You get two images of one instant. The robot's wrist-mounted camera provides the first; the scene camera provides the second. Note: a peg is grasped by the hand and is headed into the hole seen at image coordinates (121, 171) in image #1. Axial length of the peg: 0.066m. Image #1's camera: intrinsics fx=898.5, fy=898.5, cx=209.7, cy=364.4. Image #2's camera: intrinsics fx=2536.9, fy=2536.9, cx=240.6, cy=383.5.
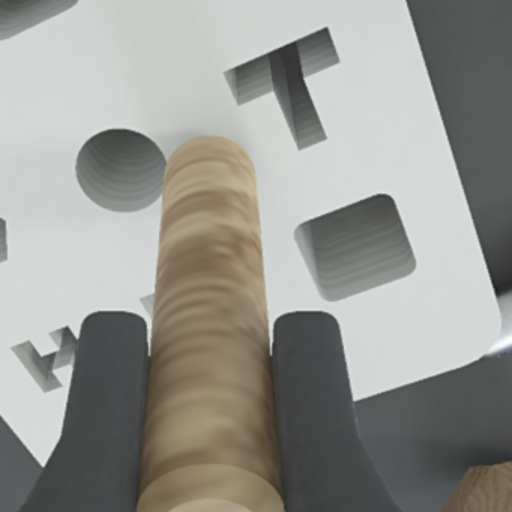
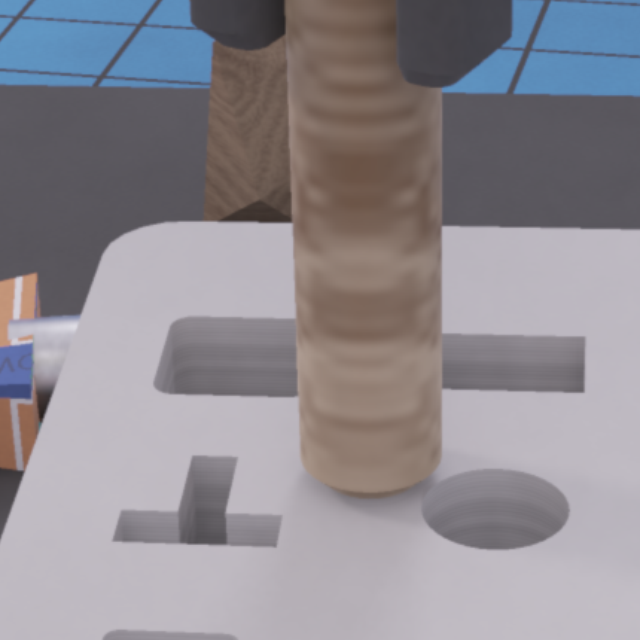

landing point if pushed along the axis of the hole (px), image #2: (371,473)

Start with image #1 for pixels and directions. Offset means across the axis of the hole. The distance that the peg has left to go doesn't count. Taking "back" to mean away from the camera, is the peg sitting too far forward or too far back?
too far forward
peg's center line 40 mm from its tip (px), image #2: (364,69)
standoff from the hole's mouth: 0.2 mm
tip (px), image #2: (371,472)
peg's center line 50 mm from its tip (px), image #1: (210,408)
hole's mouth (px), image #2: (495,508)
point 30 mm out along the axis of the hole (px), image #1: (102,292)
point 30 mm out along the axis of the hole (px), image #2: (499,207)
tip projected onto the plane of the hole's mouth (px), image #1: (210,171)

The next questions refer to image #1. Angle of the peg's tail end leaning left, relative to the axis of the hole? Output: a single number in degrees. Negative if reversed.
0
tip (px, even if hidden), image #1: (210,171)
